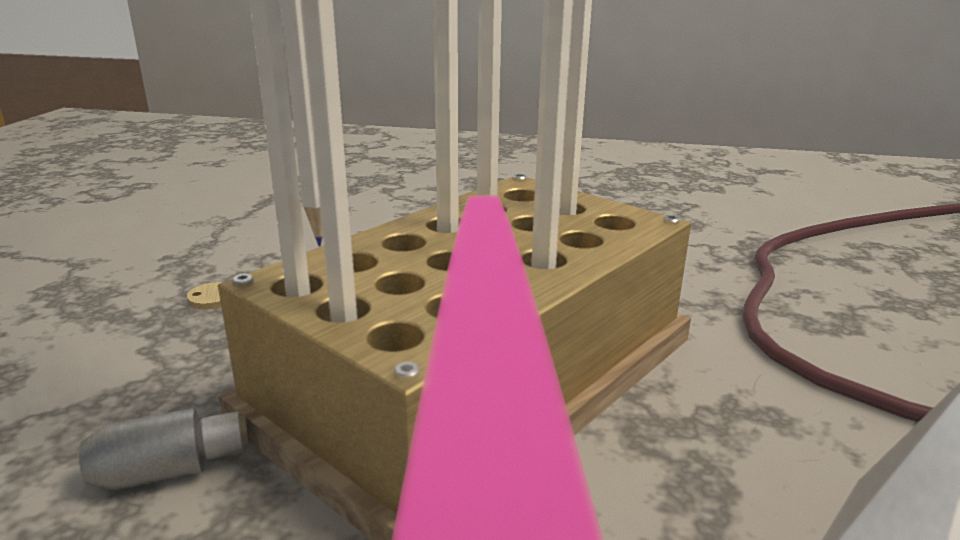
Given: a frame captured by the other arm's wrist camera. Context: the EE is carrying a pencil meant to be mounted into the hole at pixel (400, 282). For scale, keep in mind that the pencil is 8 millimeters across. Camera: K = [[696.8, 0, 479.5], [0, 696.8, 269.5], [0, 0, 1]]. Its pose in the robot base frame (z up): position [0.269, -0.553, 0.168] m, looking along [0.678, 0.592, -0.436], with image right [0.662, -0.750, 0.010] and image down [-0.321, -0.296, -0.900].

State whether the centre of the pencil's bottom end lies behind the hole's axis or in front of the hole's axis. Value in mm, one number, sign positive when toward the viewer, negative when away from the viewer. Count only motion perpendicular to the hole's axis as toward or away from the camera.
4

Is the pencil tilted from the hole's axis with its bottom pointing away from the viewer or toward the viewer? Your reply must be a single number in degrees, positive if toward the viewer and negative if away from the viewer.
1

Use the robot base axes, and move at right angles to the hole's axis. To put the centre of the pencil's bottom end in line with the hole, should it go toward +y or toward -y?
-y

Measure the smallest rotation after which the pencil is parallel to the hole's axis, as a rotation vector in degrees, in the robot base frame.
[1, -1, 0]

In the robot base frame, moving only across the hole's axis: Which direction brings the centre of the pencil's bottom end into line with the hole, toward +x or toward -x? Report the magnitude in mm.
20 mm +x

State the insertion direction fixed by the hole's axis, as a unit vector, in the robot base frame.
[0.00, 0.00, -1.00]

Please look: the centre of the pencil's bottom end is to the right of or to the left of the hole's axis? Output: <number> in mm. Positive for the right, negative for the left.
-23

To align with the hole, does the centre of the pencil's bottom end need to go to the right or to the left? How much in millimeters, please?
23 mm right

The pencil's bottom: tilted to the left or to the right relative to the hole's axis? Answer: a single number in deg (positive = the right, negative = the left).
0
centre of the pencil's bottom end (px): [319, 245]
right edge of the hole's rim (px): [424, 280]
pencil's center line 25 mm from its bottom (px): [310, 160]
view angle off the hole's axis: 63°
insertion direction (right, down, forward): [-0.01, 0.90, 0.44]
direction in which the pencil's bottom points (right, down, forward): [0.00, 0.91, 0.41]
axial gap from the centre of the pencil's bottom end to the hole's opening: 15 mm
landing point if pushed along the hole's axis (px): [324, 293]
